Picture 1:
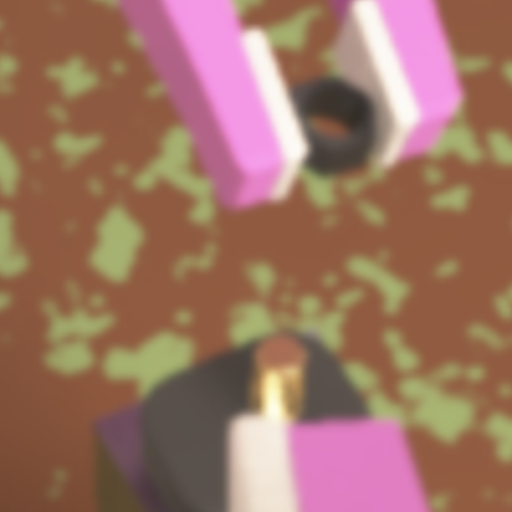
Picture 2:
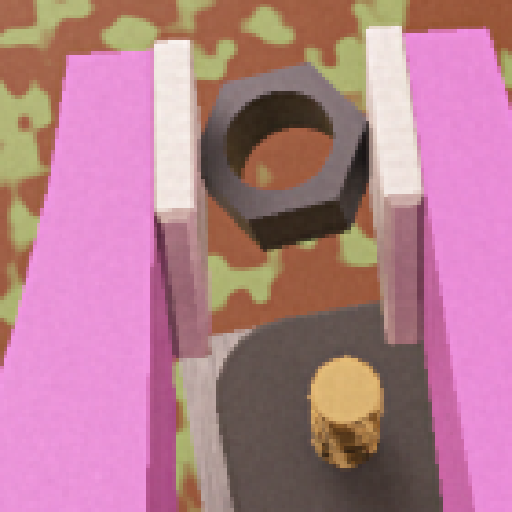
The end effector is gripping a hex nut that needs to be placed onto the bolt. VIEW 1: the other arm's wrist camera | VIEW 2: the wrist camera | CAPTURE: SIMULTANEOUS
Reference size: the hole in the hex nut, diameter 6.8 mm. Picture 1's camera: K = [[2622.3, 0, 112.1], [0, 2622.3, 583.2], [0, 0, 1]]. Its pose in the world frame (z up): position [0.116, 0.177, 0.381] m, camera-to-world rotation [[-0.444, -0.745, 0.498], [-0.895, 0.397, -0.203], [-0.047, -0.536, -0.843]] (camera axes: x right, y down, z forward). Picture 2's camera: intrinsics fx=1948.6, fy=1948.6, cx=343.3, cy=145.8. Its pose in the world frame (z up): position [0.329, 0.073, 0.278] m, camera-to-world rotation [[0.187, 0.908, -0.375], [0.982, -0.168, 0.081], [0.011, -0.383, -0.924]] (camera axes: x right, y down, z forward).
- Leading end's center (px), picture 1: (323, 142)
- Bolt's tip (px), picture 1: (280, 353)
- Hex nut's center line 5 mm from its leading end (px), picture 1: (333, 112)
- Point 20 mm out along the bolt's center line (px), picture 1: (287, 257)
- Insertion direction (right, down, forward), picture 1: [0.01, 0.48, 0.88]
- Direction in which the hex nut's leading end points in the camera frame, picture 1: [-0.14, 0.51, 0.85]
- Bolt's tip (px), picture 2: (346, 390)
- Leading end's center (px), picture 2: (294, 175)
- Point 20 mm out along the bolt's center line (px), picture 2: (345, 296)
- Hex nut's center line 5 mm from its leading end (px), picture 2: (279, 140)
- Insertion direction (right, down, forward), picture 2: [0.00, 0.45, 0.89]
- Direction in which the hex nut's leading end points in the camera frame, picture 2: [0.17, 0.44, 0.88]
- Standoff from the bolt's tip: 40.1 mm
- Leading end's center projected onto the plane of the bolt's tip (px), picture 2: (307, 390)
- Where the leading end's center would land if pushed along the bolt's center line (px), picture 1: (304, 347)
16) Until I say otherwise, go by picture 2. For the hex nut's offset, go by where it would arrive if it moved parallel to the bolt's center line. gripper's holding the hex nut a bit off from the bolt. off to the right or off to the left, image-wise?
to the left
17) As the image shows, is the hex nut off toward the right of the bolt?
No
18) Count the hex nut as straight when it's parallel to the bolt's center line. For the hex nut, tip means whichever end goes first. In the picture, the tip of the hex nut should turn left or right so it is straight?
left
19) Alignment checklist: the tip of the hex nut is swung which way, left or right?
right
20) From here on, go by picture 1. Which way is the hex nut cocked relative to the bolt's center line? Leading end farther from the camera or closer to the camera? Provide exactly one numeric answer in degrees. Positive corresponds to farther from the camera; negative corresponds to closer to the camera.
-4
